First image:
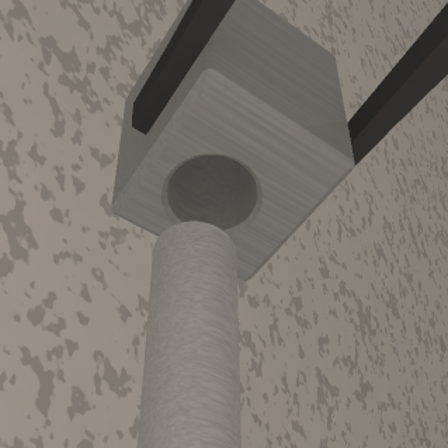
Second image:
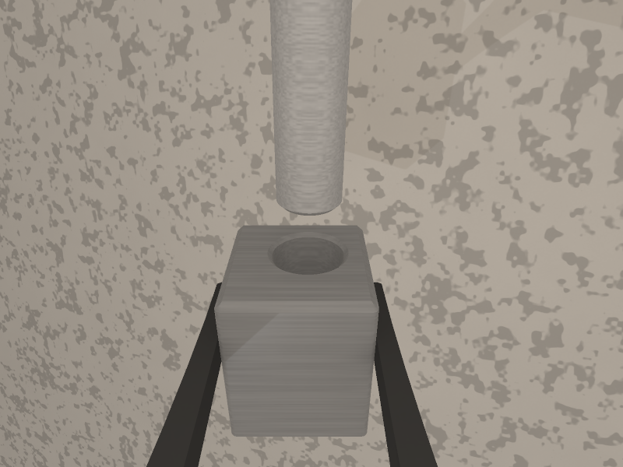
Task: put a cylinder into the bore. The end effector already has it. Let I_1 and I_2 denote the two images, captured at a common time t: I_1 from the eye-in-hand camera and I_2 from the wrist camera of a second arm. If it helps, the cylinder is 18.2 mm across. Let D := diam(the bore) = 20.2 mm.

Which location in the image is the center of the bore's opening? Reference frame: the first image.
(212, 198)
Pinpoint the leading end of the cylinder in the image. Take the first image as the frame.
(195, 251)
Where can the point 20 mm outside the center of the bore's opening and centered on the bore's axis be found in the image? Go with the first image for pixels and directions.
(211, 258)
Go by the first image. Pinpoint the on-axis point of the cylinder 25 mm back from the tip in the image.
(192, 333)
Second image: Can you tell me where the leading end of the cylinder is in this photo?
(309, 202)
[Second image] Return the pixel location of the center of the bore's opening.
(308, 251)
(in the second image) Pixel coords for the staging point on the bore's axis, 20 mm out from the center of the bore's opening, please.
(307, 185)
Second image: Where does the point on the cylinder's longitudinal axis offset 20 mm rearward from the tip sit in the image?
(309, 132)
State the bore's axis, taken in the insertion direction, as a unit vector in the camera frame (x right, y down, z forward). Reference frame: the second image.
[0.00, 0.87, 0.49]
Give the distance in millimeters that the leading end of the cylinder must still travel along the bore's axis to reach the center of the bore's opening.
12.1 mm
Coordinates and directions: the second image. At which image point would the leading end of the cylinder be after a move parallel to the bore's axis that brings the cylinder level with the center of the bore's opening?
(309, 240)
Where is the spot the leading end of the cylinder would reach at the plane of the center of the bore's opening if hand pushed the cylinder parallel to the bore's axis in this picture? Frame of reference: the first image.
(196, 216)
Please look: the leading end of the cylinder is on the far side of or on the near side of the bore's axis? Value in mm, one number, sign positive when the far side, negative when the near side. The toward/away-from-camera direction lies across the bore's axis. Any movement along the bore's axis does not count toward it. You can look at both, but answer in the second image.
6.2
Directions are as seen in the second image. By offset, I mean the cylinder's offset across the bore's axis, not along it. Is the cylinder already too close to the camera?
No
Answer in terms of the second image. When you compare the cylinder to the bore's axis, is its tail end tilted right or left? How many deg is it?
right, 1°
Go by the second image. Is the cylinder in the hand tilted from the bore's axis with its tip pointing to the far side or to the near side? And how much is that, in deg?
far side, 1°
